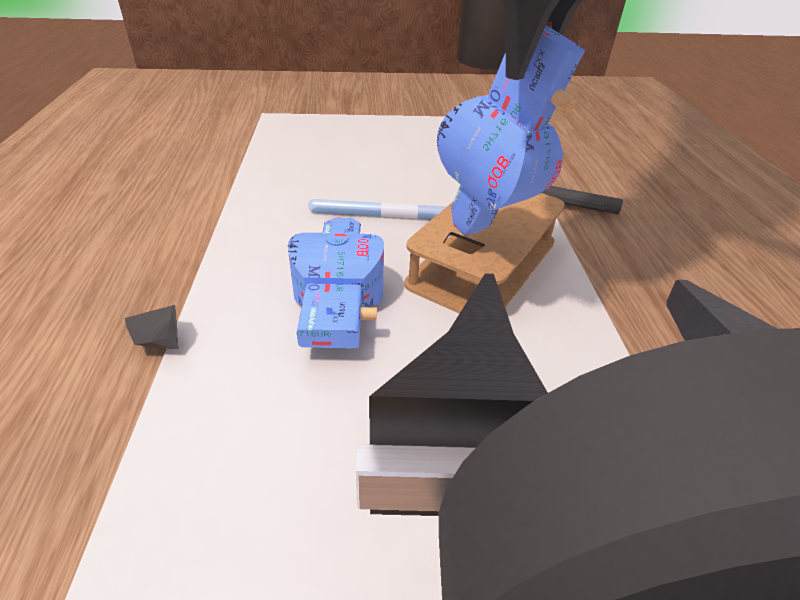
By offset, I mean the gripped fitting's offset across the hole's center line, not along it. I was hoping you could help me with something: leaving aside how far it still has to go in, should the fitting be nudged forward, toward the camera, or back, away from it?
back
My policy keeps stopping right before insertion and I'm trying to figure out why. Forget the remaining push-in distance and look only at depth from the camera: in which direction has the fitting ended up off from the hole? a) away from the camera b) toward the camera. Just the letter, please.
b
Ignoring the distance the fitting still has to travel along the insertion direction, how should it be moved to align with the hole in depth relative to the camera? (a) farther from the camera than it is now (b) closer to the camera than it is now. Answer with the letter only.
a
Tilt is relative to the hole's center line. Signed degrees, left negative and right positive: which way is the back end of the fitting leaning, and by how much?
+14°
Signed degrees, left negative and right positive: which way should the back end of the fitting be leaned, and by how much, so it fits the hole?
-14°
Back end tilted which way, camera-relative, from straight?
Toward the camera.
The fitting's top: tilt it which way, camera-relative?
Away from the camera.
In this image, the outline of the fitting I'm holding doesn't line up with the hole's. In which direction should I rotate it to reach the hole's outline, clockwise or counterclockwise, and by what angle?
Counterclockwise, 17°.
